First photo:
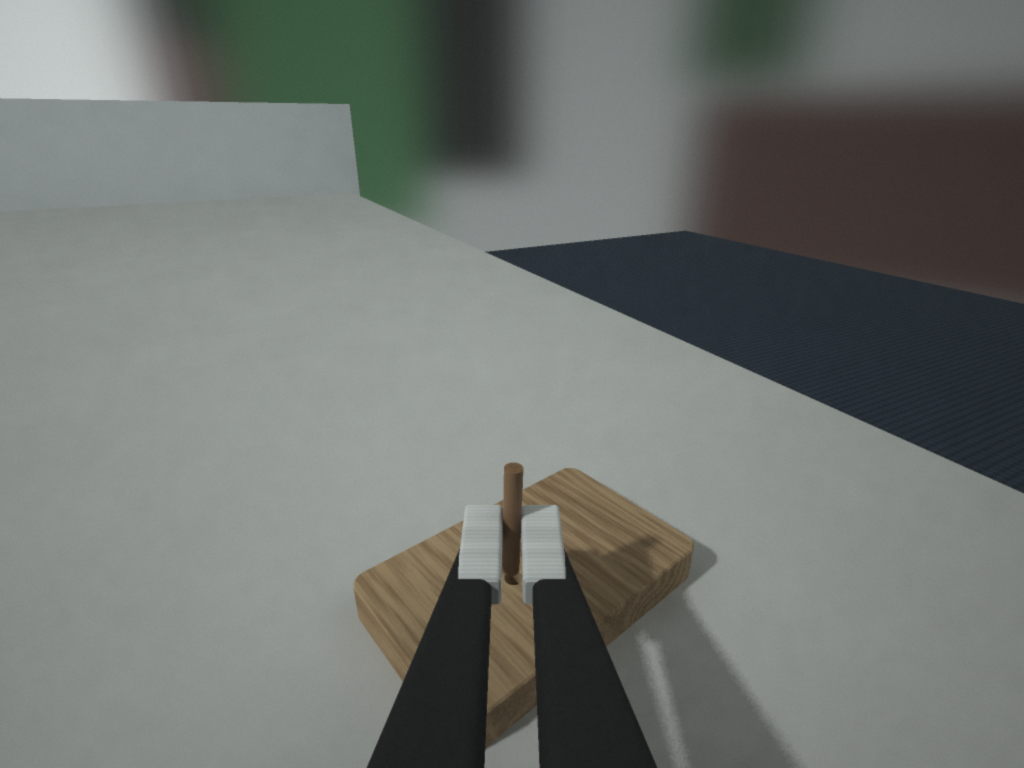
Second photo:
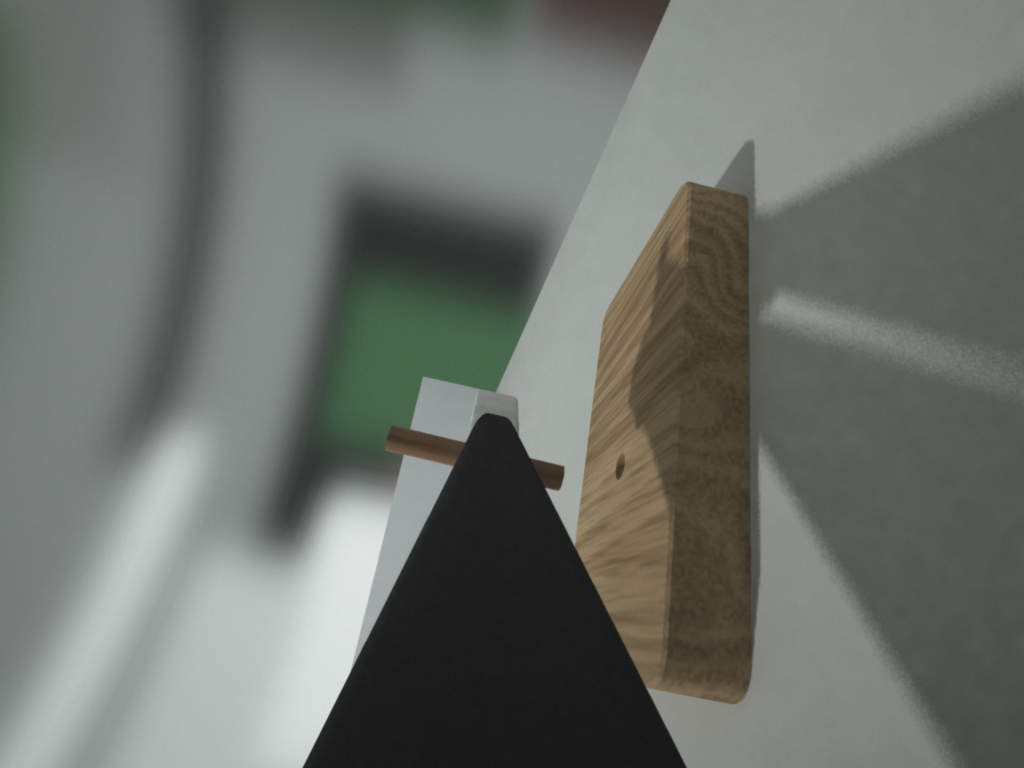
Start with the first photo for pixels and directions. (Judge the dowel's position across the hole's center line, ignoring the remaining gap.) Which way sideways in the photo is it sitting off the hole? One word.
left
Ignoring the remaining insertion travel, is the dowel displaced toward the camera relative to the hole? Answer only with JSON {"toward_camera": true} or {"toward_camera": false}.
{"toward_camera": true}
